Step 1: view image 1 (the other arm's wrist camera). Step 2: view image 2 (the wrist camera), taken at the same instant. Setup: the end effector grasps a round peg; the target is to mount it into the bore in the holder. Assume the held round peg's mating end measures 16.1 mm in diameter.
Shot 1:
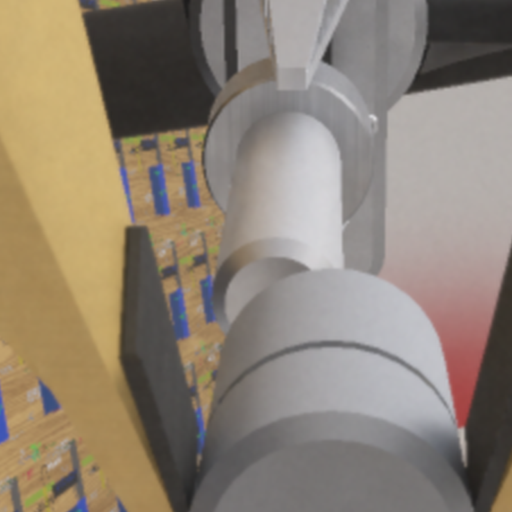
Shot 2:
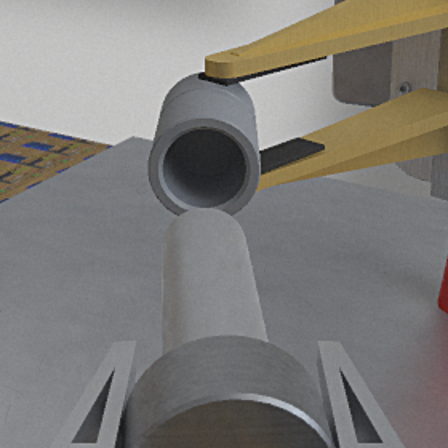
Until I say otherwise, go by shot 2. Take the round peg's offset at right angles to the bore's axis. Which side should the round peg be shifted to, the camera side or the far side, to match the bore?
The camera side, 7 mm.

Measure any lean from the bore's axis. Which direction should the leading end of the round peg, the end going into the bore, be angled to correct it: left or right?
right

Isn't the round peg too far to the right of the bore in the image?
Yes

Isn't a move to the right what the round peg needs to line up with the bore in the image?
No

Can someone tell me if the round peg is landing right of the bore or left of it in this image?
It's landing right of it.
